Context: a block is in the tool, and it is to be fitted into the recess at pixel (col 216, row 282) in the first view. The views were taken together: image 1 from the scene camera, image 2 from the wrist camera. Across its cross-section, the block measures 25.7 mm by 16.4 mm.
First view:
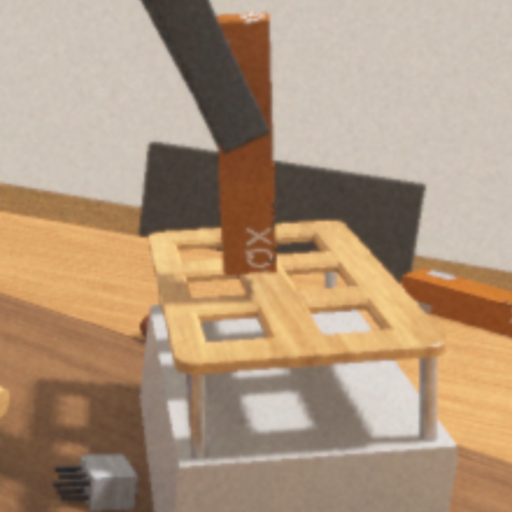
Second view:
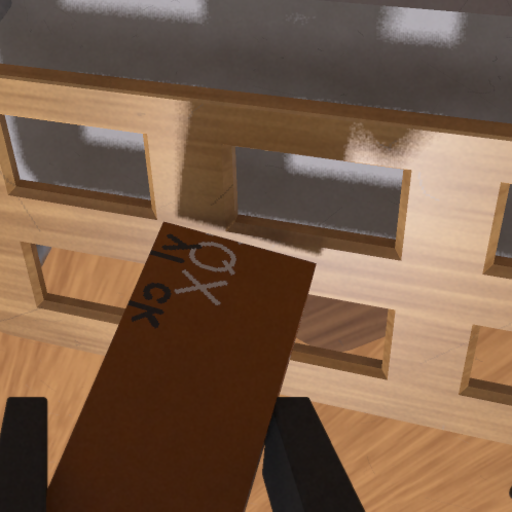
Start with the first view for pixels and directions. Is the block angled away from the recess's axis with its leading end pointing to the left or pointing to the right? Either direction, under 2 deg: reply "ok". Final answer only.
ok

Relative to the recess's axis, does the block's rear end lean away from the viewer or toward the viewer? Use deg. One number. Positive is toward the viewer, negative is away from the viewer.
0

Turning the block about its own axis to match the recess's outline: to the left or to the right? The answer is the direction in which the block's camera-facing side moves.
right

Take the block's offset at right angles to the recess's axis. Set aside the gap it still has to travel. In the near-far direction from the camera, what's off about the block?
It's too near the camera.
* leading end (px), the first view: [250, 263]
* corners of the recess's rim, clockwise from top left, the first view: [185, 273], [238, 269], [249, 292], [192, 296]
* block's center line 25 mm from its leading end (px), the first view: [247, 185]
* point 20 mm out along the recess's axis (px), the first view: [213, 222]
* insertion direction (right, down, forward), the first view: [0.06, 0.97, 0.24]
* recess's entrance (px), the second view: [312, 203]
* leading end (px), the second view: [234, 270]
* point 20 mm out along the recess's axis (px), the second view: [283, 292]
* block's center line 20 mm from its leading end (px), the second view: [201, 362]
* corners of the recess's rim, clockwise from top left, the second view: [229, 151], [401, 175], [393, 253], [233, 227]
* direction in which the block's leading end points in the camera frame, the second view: [0.36, -0.70, 0.61]
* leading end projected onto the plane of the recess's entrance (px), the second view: [247, 234]
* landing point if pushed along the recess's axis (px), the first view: [251, 290]

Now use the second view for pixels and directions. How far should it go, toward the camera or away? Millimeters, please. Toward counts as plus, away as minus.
+12 mm
